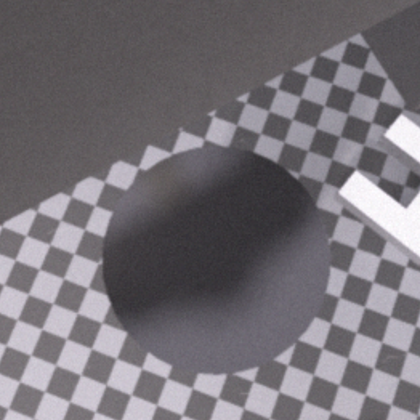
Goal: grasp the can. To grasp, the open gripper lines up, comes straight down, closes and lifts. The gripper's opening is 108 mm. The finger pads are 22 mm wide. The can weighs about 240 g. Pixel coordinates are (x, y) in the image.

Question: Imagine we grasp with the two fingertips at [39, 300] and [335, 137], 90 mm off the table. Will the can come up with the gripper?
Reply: Yes.
